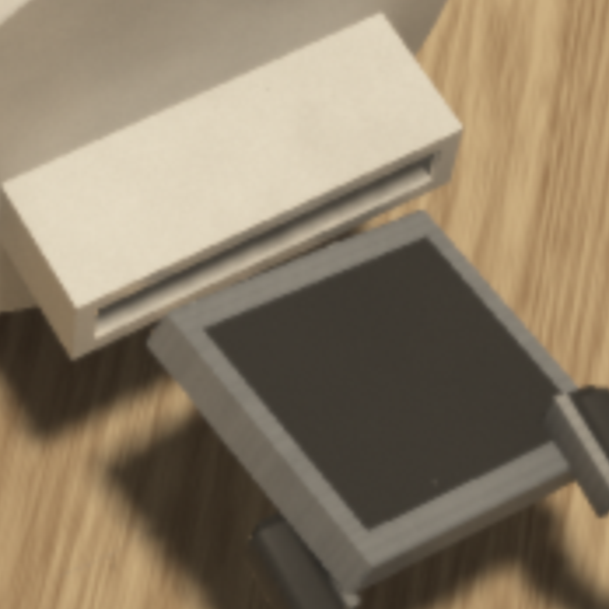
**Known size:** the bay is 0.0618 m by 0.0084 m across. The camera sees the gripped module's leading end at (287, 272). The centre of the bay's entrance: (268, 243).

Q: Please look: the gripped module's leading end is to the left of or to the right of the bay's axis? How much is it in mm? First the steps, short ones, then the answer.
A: Leading end at (287, 272), bay at (268, 243)
Gap along the axis ≈ 5.8 mm
Pushed straight in, it lands at (268, 243)
Its miss has a component of 0.2 px to the left
Scale that way ≈ 6.31 px/mm
Offset = 0.2 / 6.31 = 0.0 mm
Answer: 0.0 mm
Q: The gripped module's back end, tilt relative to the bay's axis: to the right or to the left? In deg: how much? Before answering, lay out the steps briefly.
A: Leading end at (287, 272)
30 mm back along its center line: (408, 417)
If it were straight, that would be at (388, 426)
The difference has a component of 21.9 px to the right
At about 6.51 px/mm, that's 21.9 / 6.51 = 3.4 mm
Its back end leans asin(3.4 / 30) = 7° that way, so its leading end points to the left
Answer: Right, 7°
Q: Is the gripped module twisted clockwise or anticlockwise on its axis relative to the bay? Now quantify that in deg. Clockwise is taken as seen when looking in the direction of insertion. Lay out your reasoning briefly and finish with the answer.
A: Across its leading end, its midline runs from (278, 285) to (296, 259)
Matched to the bay, that would run from (285, 282) to (290, 262)
So it's rolled about 25° clockwise
Answer: Clockwise, 25°
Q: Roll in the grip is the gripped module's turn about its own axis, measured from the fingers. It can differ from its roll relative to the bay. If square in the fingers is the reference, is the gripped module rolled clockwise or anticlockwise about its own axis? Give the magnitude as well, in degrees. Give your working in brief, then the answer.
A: Across its leading end, its midline runs from (278, 285) to (296, 259)
Square in the fingers, that would run from (283, 282) to (291, 261)
So it's rolled about 20° clockwise
Answer: Clockwise, 20°
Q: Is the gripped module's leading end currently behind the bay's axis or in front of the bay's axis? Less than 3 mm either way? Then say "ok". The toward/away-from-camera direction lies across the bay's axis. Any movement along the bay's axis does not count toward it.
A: ok
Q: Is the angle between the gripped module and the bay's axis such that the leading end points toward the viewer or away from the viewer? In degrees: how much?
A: Toward, 5°
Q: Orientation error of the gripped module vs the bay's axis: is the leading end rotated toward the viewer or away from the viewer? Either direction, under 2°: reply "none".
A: Toward
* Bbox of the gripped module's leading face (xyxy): [147, 209, 418, 339]
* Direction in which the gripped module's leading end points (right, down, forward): [-0.58, -0.68, 0.45]
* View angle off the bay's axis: 67°
